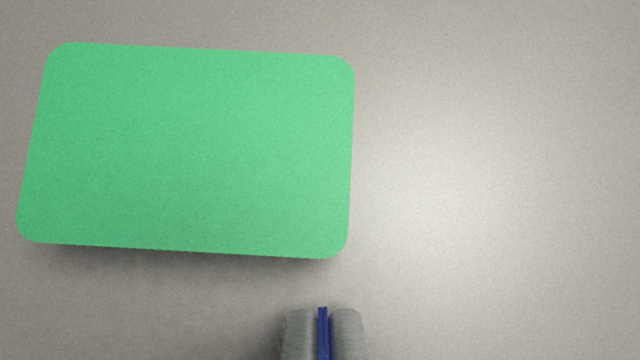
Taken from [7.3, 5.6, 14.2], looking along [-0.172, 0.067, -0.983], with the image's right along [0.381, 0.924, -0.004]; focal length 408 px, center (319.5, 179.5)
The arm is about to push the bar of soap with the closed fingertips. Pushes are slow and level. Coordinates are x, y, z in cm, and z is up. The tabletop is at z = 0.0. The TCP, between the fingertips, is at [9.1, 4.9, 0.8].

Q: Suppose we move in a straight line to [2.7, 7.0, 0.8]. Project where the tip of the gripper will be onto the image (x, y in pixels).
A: [307, 114]

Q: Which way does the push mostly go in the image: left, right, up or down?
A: up

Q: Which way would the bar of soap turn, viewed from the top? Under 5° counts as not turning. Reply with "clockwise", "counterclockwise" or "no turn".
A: counterclockwise

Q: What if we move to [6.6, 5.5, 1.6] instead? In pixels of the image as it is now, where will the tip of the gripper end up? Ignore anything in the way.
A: [312, 237]

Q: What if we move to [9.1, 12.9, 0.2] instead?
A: [539, 223]
